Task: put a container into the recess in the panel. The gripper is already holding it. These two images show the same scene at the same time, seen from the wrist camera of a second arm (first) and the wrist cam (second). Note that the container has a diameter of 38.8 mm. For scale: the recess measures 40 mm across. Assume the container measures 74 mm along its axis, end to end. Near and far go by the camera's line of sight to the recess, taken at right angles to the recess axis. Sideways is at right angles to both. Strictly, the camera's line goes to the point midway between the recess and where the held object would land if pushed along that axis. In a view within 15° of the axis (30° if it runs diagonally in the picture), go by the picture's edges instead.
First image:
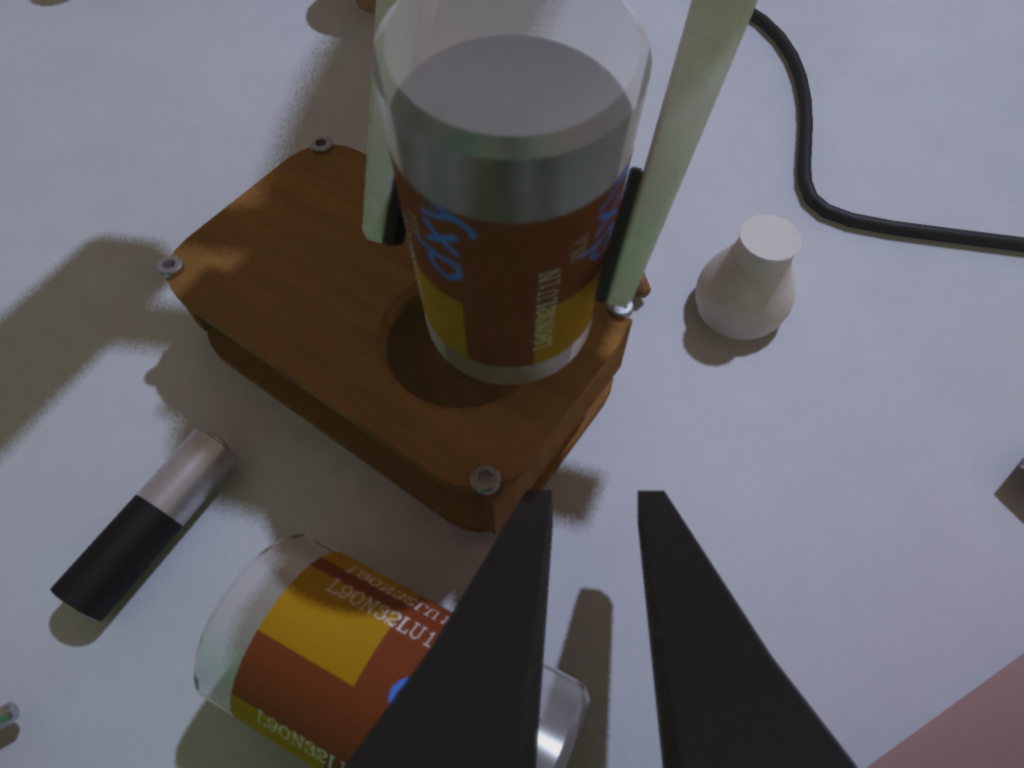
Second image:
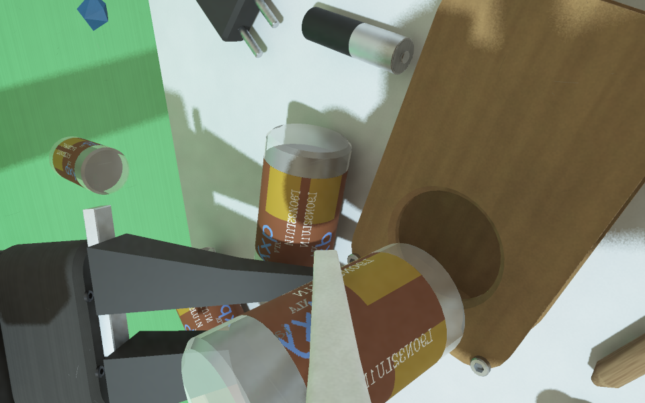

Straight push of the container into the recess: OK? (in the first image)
Not yet. Tilt the container's tail end 6° further from the camera, pivoting on its leading end. Shift the container 12.0 mm to the left and 4.0 mm further from the camera. Then push it straight in.
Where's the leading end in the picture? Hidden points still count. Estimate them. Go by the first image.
[508, 313]
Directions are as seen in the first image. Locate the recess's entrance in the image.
[461, 336]
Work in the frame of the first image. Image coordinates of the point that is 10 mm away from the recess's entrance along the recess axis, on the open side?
[458, 312]
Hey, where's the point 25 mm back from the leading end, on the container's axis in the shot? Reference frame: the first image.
[509, 251]
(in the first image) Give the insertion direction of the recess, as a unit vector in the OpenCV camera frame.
[0.00, 0.50, 0.86]
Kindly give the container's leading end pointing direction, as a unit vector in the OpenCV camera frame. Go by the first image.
[-0.01, 0.41, 0.91]
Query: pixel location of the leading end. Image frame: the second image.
[416, 297]
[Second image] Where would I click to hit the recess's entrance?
[440, 248]
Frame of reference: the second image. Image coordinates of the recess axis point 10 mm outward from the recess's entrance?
[425, 258]
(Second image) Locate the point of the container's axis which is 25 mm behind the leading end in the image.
[363, 329]
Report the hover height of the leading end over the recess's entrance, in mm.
13.9 mm
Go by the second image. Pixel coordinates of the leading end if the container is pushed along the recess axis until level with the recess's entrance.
[438, 281]
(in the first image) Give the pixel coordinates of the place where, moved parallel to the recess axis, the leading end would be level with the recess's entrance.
[509, 345]
